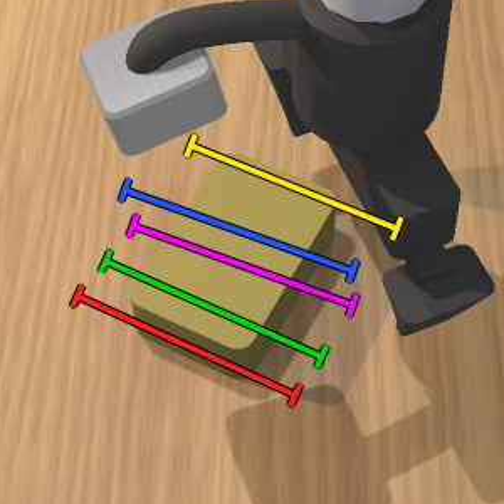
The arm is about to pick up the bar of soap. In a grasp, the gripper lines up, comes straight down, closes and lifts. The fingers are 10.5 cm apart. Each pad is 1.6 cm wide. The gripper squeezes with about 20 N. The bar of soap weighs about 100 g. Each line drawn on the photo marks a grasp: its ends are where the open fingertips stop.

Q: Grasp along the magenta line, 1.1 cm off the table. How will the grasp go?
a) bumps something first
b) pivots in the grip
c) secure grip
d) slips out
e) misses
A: c
